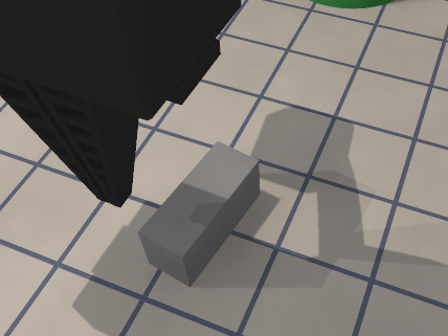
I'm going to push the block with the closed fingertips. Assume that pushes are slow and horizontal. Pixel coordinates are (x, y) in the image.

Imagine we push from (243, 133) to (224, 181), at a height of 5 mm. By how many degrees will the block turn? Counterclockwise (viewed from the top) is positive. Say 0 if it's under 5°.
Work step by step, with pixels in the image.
In the image, it goes mostly down.
The center of mass is at (204, 211). Projected to the push's height, it's at (206, 221).
The push's line passes through the center of mass.
Pushing down, through the center of mass, slides it with almost no turn.
Answer: 0
